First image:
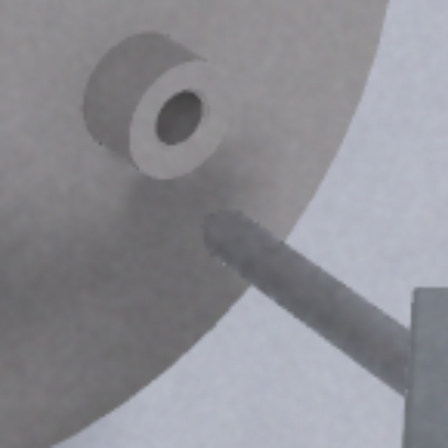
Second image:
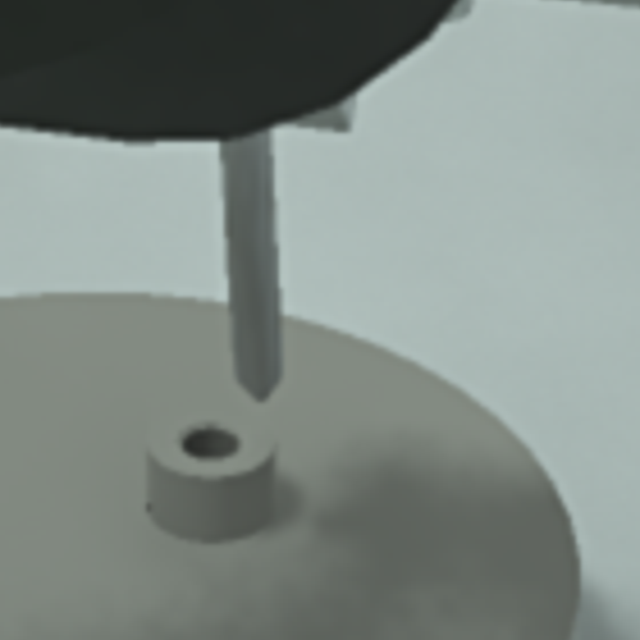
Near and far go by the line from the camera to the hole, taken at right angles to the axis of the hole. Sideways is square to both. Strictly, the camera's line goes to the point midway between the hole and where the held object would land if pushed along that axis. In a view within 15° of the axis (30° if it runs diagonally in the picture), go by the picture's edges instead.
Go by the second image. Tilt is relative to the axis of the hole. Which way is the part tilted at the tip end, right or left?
Right

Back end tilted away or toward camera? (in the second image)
toward

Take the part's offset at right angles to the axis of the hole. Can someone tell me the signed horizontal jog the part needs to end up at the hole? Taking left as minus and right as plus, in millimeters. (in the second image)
-4.4 mm

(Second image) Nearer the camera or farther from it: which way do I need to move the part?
Farther from it.
